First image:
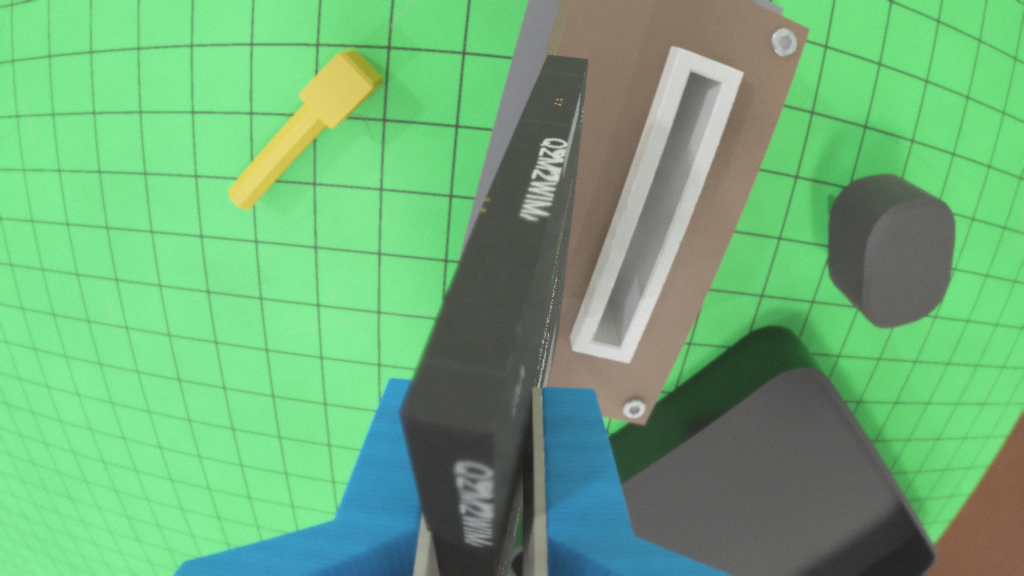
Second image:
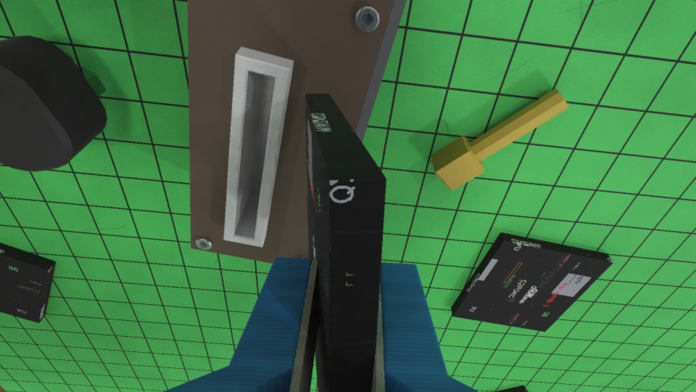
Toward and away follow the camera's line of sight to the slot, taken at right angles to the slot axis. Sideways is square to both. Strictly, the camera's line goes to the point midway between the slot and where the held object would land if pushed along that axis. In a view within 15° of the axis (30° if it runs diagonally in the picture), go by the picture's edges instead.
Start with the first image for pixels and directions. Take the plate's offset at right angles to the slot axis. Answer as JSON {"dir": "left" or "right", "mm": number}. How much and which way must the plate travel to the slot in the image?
{"dir": "right", "mm": 17.9}

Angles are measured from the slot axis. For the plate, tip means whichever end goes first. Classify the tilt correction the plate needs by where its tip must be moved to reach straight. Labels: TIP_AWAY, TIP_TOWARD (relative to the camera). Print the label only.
TIP_AWAY

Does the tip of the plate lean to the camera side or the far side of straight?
It leans to the camera side, by 10°.

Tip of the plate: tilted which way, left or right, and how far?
17° to the right

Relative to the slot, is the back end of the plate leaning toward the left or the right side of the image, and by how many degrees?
Toward the left side, 17 degrees

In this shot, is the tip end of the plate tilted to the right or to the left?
It's tilted to the right.

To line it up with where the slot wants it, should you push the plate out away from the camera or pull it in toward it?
Push out

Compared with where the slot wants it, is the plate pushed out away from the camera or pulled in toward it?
Pulled in

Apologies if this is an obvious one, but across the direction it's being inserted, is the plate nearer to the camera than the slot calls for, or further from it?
nearer

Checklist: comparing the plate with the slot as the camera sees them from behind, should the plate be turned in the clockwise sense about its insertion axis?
Yes
